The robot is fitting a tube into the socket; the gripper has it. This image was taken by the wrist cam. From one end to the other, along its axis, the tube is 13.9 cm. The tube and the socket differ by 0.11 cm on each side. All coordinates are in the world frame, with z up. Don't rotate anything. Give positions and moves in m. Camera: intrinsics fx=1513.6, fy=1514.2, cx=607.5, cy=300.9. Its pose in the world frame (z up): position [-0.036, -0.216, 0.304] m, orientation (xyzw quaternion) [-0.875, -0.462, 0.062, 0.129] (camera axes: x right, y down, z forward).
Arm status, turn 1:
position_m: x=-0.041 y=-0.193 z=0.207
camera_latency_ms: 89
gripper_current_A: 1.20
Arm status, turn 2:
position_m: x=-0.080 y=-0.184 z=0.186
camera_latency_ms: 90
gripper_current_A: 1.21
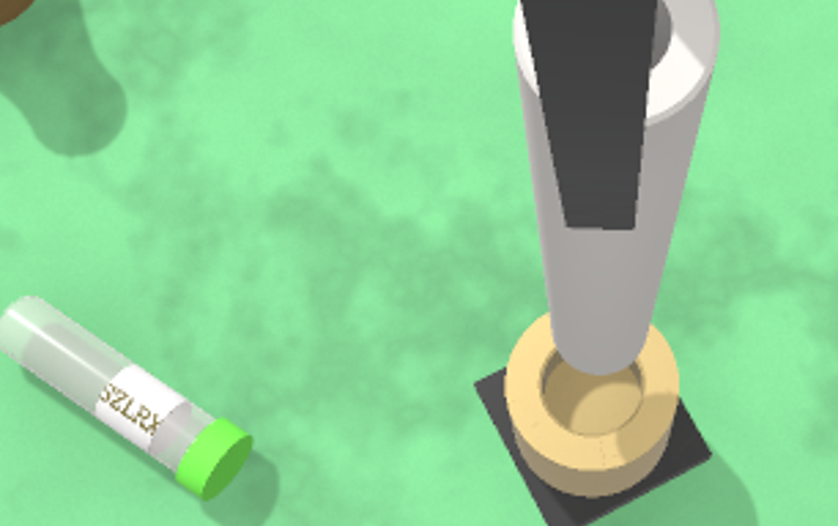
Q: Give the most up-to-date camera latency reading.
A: 90 ms
